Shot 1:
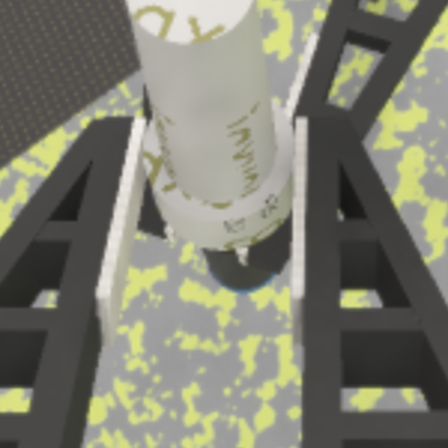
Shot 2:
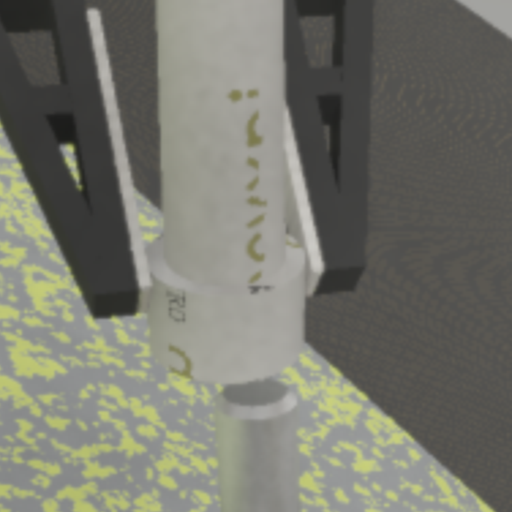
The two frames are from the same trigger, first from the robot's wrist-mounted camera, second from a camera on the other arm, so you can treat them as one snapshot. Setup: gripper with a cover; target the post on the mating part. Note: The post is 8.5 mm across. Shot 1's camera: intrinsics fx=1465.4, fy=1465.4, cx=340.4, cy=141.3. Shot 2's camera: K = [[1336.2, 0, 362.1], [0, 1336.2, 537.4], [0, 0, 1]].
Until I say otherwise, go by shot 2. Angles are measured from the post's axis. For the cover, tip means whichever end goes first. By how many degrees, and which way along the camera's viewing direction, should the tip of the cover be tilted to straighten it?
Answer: 7° toward the camera
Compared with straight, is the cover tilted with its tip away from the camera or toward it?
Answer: It's tilted with its tip away from the camera.
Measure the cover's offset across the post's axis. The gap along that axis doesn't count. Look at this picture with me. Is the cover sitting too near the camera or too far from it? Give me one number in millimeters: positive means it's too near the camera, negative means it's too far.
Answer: -4.4 mm
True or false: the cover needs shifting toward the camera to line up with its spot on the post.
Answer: True
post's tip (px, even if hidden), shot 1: [213, 147]
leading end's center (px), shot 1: [225, 182]
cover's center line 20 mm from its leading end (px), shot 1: [212, 110]
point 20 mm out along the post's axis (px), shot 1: [200, 97]
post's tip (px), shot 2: [255, 391]
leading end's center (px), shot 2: [226, 344]
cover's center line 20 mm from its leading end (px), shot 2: [223, 157]
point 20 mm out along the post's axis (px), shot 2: [245, 197]
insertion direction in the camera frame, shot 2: [0.00, 0.85, 0.53]
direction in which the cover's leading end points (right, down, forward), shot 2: [-0.05, 0.77, 0.63]
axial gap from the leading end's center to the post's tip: 3.4 mm
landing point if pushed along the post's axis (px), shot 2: [228, 374]
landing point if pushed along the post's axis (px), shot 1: [227, 189]
